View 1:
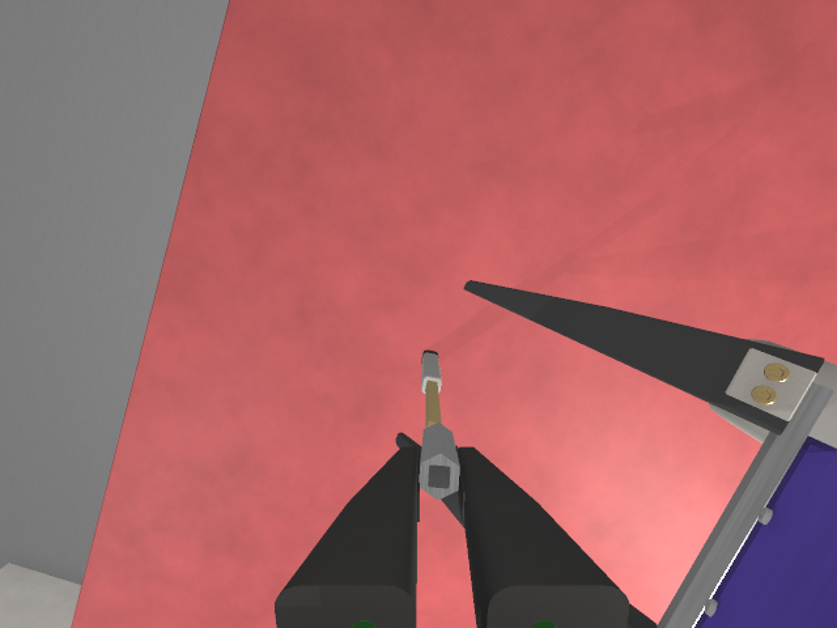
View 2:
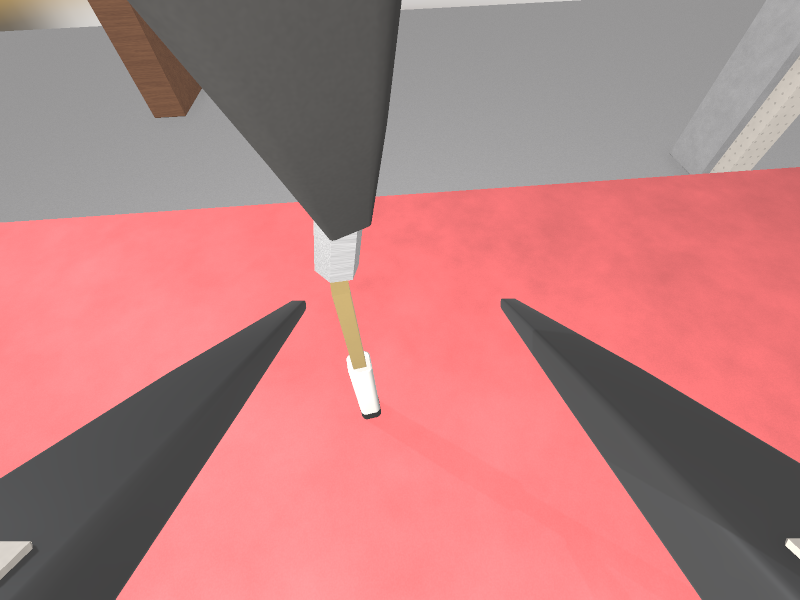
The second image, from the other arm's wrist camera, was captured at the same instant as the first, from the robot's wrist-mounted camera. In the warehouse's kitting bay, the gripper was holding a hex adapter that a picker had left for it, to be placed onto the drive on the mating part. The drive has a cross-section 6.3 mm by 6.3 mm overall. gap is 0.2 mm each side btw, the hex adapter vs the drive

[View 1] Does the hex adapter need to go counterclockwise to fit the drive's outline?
No

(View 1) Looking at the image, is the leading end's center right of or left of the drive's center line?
Right

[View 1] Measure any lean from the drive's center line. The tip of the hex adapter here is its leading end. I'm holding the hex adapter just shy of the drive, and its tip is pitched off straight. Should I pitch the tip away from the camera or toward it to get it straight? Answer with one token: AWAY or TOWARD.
TOWARD

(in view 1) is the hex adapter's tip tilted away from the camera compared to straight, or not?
yes

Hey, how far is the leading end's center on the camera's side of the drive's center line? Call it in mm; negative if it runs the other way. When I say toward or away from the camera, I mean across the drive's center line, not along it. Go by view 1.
0
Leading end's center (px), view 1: [437, 439]
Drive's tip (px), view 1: [433, 428]
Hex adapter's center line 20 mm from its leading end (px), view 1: [438, 453]
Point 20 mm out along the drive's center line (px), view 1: [435, 450]
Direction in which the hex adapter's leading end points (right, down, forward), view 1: [0.03, 0.08, 1.00]
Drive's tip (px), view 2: [340, 287]
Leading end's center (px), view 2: [336, 268]
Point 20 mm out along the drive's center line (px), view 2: [329, 245]
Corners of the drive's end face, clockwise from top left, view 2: [329, 282], [347, 278], [350, 292], [331, 296]
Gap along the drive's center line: 11 mm
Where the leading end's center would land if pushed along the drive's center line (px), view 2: [342, 289]
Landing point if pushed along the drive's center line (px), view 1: [436, 427]

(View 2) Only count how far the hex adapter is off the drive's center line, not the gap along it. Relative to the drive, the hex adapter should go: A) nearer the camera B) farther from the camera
B

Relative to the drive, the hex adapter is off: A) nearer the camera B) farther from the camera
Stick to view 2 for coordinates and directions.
A
